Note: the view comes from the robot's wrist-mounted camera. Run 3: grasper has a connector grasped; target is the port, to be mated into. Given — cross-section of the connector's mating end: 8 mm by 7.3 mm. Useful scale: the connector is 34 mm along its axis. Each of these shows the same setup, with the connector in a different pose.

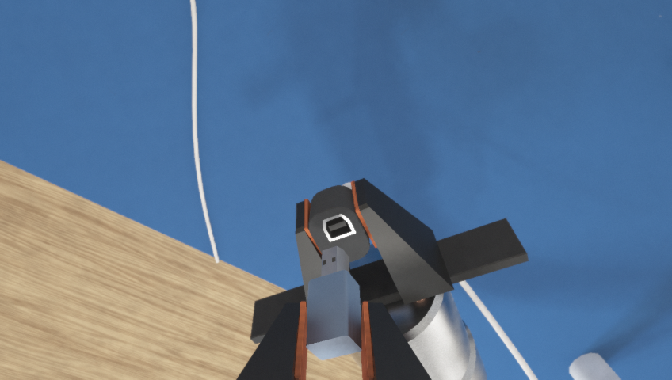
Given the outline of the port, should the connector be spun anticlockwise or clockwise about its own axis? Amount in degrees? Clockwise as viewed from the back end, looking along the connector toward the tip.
Clockwise, 3.1°
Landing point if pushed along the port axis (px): (334,235)
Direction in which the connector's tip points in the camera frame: [0.00, -0.66, 0.75]
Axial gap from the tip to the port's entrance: 10.5 mm

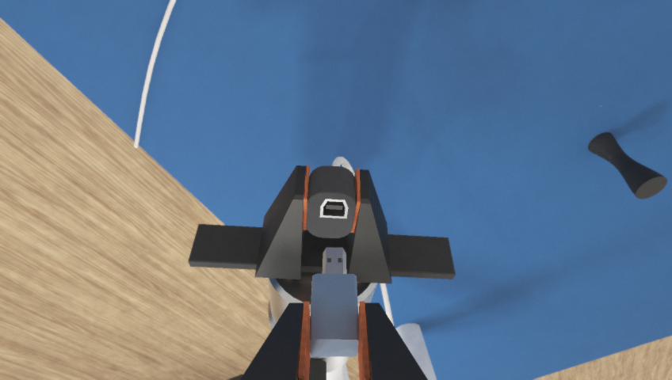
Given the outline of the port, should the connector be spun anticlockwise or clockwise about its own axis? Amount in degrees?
Clockwise, 4.4°
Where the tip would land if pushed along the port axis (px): (334,211)
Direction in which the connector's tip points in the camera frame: [0.00, -0.66, 0.75]
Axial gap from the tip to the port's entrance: 21.0 mm
